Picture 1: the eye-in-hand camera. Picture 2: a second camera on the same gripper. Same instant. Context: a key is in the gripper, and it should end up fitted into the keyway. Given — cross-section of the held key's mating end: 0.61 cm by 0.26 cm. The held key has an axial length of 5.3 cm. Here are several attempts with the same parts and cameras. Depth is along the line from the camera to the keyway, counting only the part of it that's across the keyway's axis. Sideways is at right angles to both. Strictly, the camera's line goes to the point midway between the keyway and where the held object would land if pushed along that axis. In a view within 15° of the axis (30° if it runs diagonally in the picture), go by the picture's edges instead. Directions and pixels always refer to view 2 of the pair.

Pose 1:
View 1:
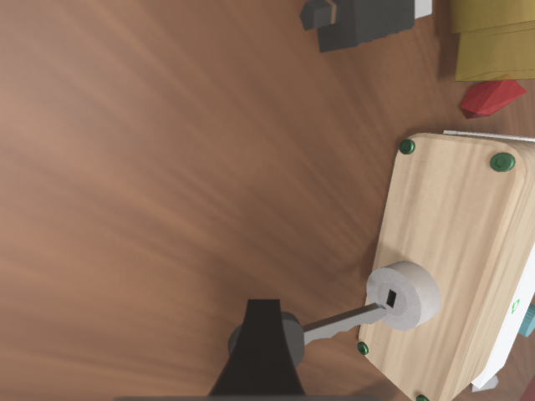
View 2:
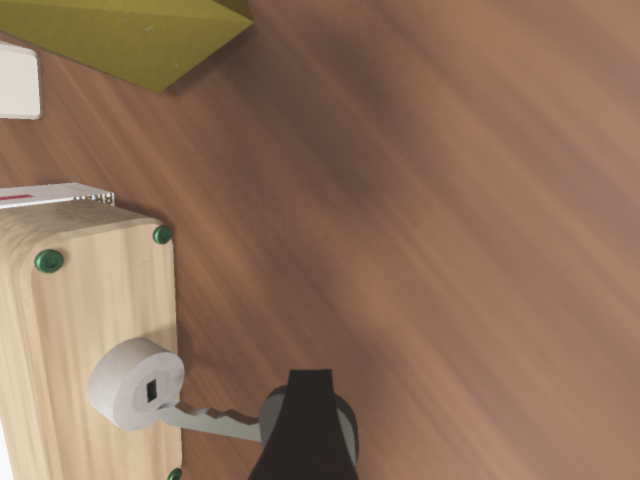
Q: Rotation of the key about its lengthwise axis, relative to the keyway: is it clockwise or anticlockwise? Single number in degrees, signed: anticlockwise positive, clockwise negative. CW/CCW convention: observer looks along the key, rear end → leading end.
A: 0
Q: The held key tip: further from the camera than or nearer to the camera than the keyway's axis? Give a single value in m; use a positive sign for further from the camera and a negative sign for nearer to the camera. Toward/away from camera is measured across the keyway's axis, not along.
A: -0.0015
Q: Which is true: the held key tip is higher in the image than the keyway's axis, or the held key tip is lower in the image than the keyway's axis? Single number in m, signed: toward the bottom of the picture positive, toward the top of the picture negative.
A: 0.0026
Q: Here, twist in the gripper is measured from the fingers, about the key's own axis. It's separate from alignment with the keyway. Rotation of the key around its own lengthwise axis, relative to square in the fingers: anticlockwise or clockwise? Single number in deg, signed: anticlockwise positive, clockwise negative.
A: -3
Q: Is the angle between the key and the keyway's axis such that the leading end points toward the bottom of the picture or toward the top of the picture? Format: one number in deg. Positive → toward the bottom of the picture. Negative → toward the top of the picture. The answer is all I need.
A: 17
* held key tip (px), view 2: (160,409)
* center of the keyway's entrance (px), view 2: (151,390)
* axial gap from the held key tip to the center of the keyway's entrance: 0.0078 m

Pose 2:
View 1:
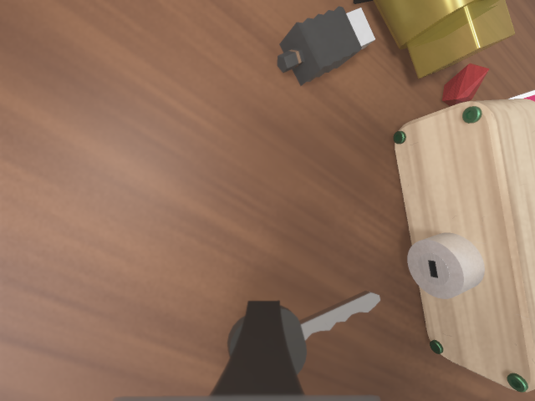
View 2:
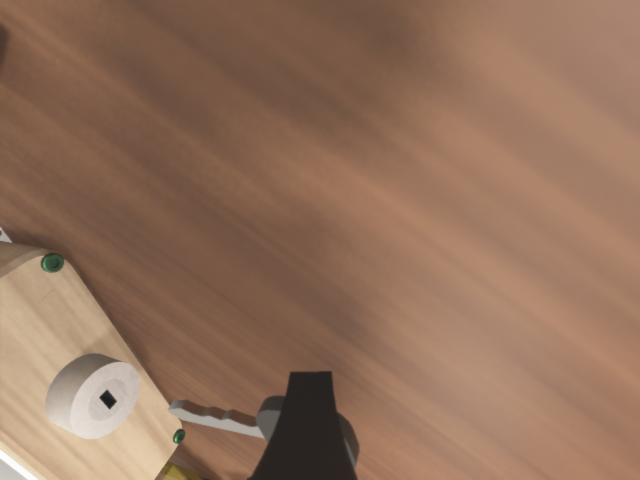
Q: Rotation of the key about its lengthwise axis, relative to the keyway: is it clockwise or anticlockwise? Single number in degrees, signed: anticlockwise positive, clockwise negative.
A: -1
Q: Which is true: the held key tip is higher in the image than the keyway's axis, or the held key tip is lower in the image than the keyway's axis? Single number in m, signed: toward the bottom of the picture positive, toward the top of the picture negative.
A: -0.0043
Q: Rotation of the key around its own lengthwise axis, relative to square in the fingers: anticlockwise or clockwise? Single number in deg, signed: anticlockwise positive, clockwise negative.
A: 18
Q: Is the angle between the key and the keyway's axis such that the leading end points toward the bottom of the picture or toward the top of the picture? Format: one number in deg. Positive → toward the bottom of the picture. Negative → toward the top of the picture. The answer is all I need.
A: 6
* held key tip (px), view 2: (172,407)
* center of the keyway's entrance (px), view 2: (108,399)
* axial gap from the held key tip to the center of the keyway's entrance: 0.0253 m
